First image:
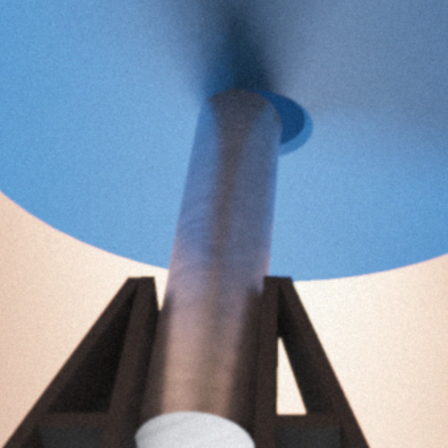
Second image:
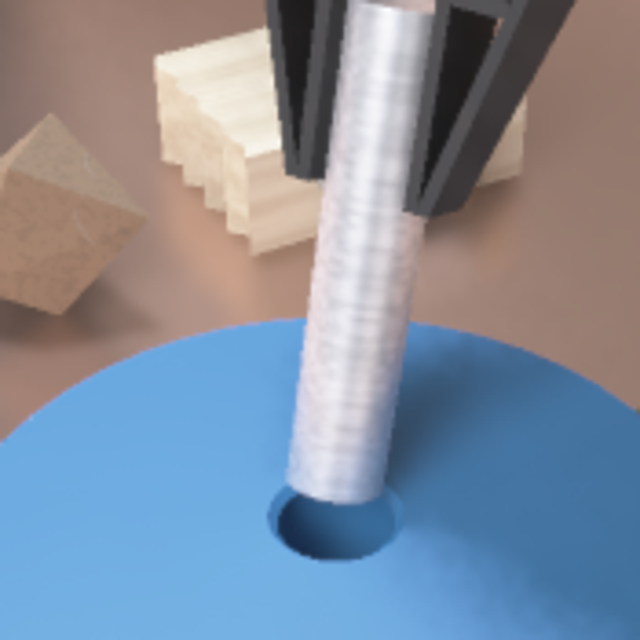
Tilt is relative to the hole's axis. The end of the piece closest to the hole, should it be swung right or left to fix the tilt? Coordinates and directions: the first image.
It should be swung left.
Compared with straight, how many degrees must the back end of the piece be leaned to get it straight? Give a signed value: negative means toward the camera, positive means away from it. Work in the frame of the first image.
+19°
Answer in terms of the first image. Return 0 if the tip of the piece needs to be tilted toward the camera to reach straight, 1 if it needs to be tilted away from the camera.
0
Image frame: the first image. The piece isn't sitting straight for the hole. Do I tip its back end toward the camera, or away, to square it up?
Away
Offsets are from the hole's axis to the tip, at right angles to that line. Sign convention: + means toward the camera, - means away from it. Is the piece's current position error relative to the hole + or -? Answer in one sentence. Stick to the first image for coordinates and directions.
The error is +.
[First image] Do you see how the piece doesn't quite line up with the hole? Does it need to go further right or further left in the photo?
It needs to go further right.
